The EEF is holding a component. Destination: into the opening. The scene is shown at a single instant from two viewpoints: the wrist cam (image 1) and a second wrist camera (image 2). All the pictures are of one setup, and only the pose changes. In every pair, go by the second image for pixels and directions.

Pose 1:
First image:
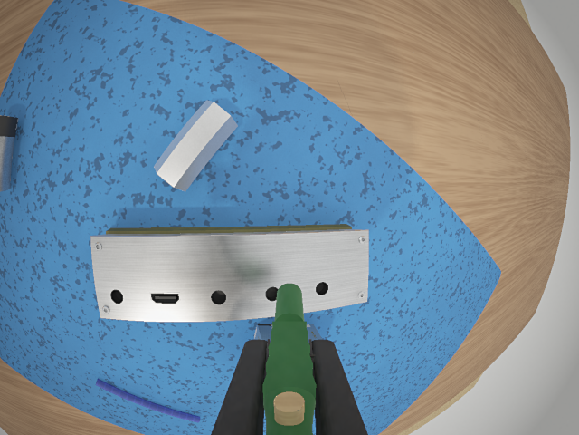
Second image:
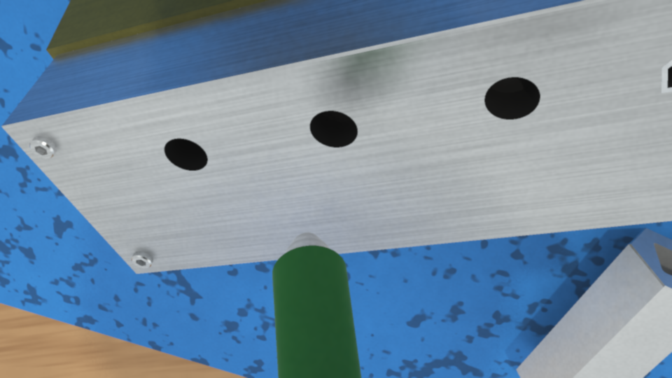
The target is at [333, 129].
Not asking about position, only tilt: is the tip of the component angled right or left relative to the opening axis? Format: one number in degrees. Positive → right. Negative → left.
-12

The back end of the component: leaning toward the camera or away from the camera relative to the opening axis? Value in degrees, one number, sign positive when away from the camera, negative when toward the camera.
-12
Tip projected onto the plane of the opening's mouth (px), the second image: [324, 163]

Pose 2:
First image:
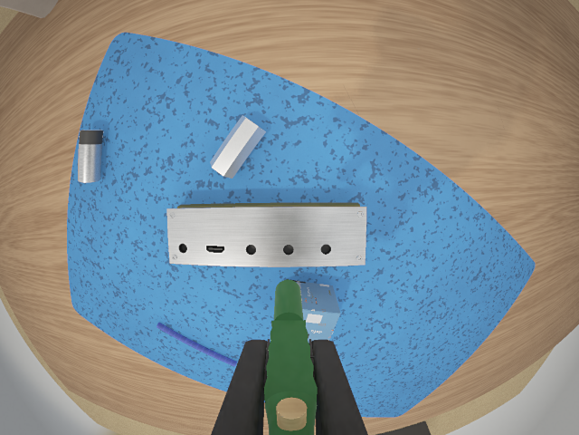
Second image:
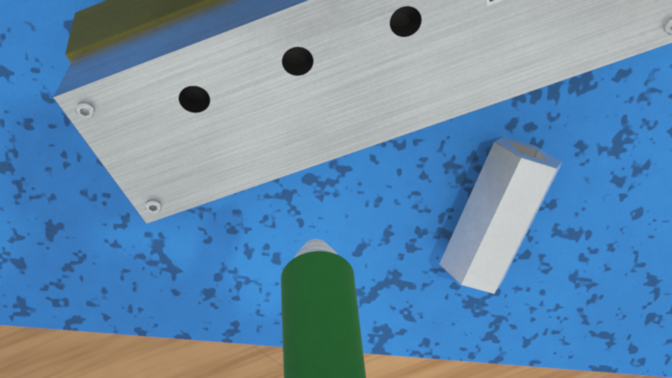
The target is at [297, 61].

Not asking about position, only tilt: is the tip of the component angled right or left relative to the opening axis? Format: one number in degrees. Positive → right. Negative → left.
+1

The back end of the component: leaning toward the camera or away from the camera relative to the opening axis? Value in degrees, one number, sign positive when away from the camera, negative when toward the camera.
-2
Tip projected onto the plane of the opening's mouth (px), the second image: [292, 49]

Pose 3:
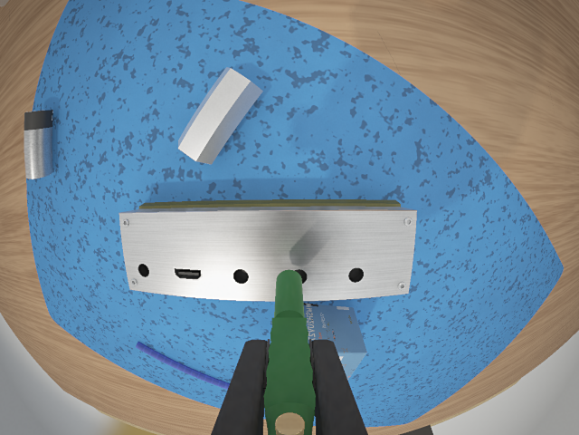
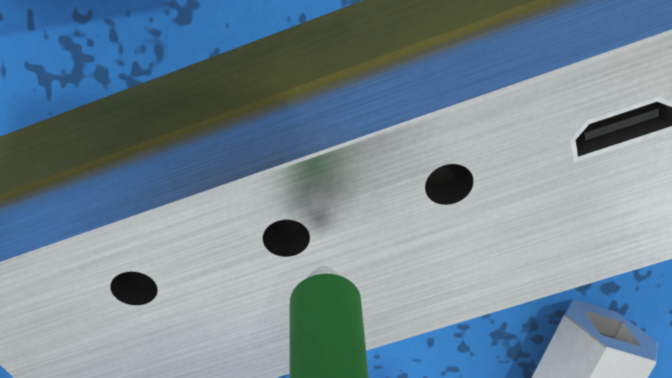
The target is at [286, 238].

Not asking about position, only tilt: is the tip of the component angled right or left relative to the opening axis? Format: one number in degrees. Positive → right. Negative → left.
+2

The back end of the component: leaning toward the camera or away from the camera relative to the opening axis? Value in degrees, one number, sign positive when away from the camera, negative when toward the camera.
-5
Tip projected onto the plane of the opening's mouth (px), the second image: [321, 247]

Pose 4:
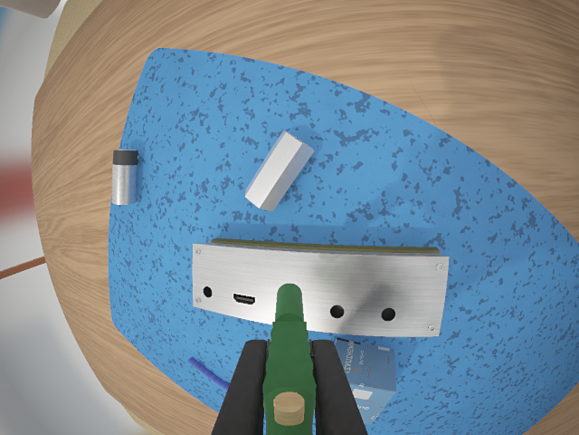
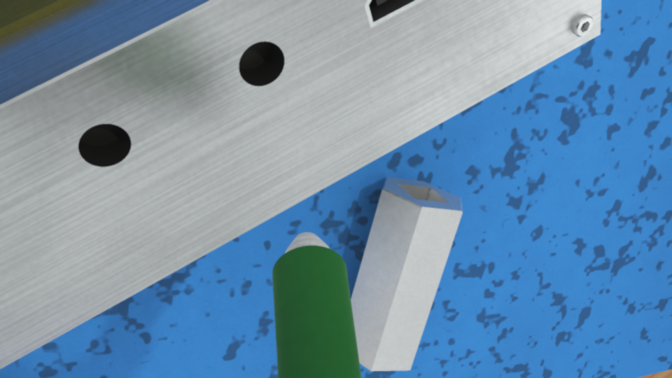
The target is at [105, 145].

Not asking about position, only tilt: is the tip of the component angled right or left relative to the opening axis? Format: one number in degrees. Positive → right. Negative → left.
+19

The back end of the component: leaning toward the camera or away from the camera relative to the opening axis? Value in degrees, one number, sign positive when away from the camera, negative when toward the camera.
-5
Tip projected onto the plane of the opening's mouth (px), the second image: [254, 158]

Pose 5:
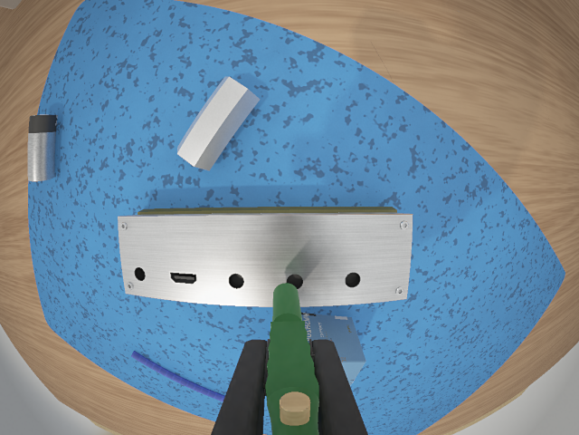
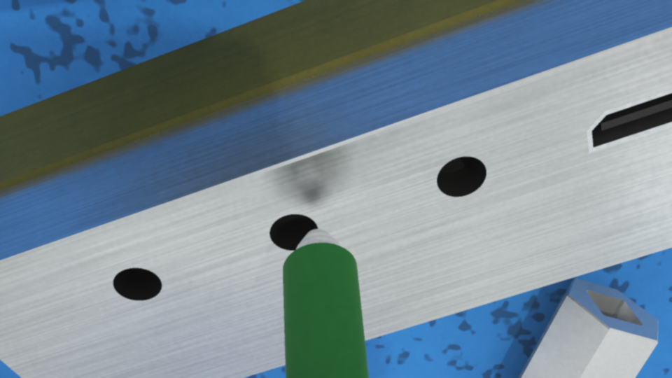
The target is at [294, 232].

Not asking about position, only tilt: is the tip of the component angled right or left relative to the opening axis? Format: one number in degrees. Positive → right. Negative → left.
+2

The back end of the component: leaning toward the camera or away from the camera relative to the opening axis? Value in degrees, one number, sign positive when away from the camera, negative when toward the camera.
+1
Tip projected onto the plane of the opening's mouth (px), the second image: [315, 216]
